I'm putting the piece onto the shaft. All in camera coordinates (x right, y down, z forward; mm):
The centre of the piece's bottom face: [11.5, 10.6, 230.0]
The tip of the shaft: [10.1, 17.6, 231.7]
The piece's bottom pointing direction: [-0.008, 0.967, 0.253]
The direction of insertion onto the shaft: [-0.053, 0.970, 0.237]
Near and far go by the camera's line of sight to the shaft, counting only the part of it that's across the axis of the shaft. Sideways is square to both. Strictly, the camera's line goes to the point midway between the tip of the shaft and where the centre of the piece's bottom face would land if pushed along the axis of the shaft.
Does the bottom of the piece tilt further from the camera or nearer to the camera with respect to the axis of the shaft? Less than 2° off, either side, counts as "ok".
ok

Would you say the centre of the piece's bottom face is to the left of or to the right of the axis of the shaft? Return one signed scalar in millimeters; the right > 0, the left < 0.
1

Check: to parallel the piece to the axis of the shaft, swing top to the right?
yes
